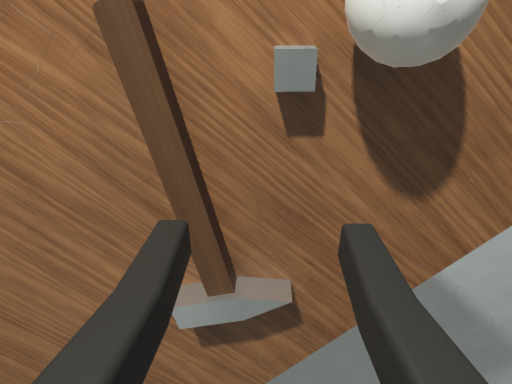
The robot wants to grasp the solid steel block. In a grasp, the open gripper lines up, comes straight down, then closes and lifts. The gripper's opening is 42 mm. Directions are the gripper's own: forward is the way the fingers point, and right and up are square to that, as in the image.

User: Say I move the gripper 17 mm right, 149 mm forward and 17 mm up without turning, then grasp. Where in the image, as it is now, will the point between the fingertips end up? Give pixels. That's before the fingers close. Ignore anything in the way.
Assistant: (293, 79)

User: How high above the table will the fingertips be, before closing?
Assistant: 10 mm

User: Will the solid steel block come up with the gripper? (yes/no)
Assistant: yes

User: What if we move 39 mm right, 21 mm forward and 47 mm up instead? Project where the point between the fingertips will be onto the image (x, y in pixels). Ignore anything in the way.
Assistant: (411, 53)

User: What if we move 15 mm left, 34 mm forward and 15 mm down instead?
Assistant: (226, 218)

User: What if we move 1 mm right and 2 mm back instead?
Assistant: (269, 245)

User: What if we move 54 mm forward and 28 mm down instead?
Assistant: (264, 219)
